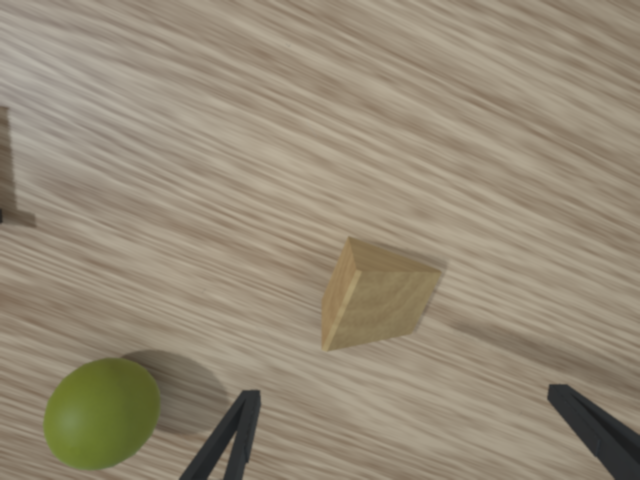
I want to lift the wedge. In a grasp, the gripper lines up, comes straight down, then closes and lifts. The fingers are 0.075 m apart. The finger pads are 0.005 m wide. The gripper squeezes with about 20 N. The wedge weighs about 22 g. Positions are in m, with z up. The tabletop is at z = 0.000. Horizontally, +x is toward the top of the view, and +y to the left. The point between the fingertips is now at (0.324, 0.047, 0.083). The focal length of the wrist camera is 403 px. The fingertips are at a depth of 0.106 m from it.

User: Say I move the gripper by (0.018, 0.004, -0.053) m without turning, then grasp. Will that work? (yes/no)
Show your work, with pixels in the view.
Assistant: Open fingertips: (268, 265) and (467, 260)
Their height above the table: 0.030 m
Way in: clear.
The fingers overlap it by 0.015 m from their tips.
They meet a corner or a slope.
That's too steep for friction to hold.
Answer: no

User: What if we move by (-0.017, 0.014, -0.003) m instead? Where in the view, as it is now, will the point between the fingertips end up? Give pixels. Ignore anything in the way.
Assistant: (347, 440)

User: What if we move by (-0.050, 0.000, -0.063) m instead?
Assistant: (369, 399)
